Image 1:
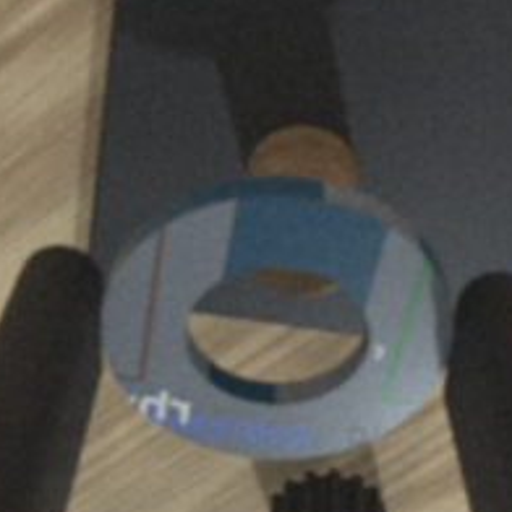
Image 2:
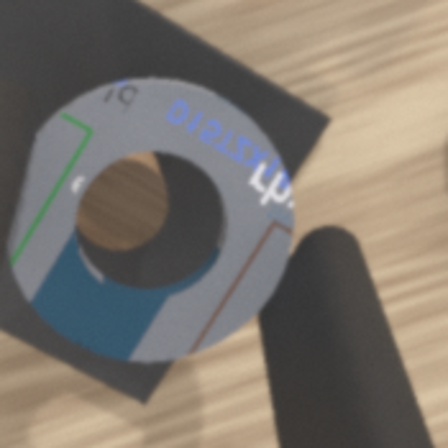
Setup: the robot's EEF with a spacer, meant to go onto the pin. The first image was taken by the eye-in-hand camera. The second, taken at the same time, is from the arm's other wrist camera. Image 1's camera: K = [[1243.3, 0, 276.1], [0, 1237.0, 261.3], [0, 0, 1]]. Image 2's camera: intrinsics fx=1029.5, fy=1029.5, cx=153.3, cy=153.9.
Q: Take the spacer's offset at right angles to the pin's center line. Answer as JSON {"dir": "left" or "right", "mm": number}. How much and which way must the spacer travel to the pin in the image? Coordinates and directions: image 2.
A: {"dir": "left", "mm": 4.0}
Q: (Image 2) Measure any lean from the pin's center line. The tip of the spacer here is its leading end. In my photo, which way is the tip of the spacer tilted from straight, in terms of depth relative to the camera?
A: Away from the camera
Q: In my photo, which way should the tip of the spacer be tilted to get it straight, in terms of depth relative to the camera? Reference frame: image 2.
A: Toward the camera
